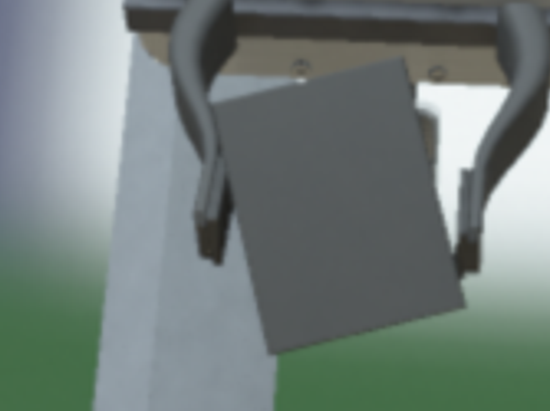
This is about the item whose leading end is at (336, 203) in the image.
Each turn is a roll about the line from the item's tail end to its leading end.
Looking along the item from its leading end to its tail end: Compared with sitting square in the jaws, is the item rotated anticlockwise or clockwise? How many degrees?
anticlockwise, 17°
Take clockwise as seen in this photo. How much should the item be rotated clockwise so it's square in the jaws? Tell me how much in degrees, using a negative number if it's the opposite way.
+17
